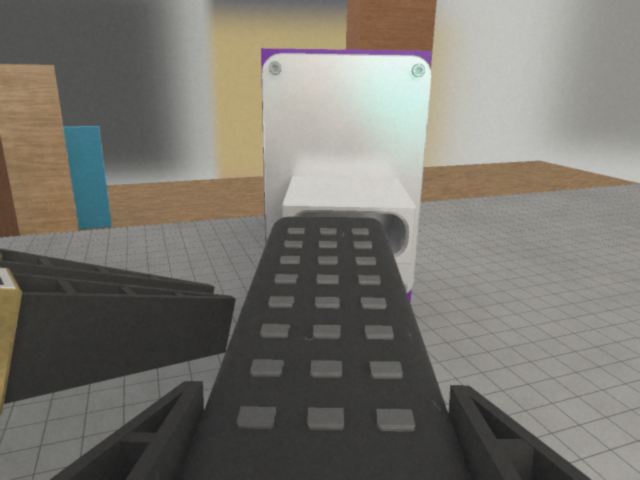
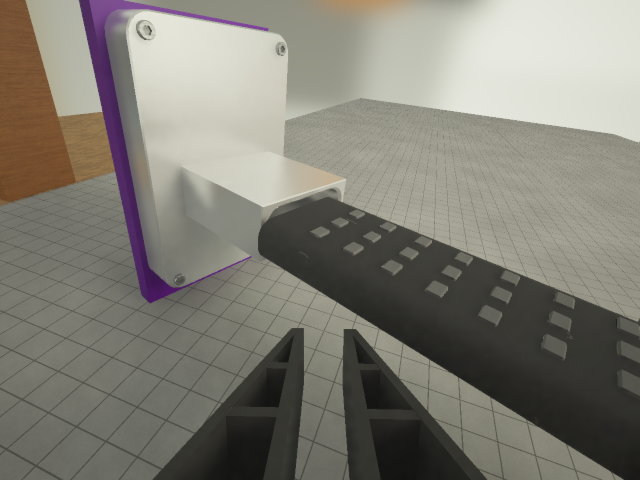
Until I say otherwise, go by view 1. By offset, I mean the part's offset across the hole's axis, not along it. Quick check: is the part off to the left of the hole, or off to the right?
It's off to the left.
